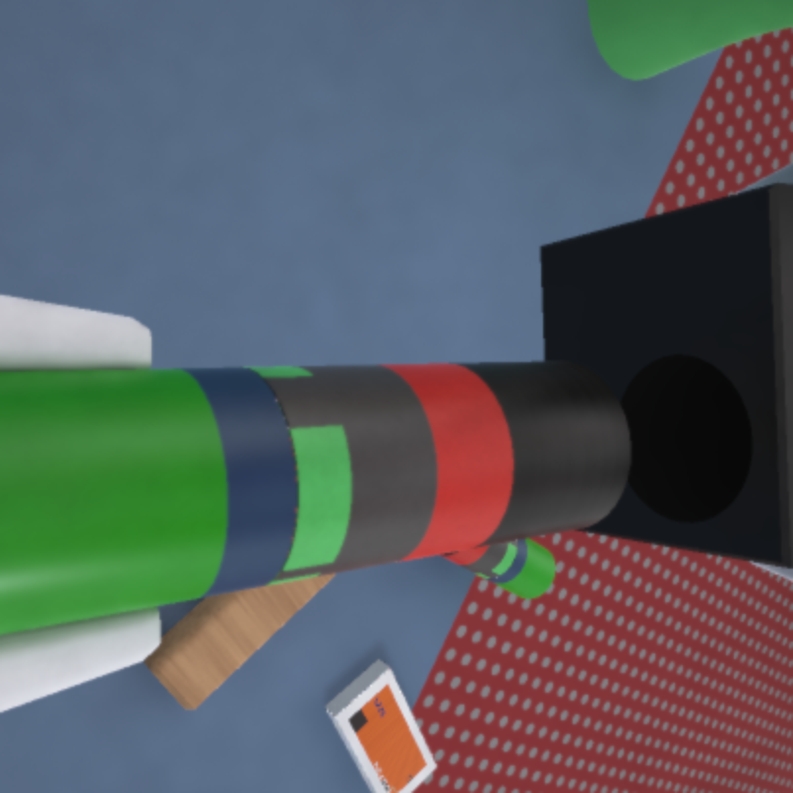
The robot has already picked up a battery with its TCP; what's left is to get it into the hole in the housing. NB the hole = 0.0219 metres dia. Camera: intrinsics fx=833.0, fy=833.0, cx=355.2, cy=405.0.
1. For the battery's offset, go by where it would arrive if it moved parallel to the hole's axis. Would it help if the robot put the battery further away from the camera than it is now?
No
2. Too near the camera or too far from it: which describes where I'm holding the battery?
Too far from it.
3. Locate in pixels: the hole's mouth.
(677, 438)
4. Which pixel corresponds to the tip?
(563, 445)
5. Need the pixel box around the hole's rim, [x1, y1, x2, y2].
[615, 354, 752, 522]
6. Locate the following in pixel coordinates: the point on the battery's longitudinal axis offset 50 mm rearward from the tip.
(184, 482)
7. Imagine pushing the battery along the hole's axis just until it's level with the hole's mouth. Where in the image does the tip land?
(655, 437)
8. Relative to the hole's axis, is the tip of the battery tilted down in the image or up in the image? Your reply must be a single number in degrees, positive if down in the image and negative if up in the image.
-0.6
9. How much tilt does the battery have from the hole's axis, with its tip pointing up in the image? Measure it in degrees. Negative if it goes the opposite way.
0.6
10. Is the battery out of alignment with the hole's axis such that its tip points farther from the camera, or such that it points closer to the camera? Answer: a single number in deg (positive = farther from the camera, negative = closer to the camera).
5.7
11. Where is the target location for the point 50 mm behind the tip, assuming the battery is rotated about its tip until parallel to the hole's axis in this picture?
(167, 478)
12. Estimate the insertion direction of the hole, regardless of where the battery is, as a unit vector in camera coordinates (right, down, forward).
[0.88, -0.04, 0.47]
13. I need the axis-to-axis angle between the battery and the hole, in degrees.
5.7 degrees
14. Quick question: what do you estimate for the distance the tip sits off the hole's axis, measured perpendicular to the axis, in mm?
4 mm
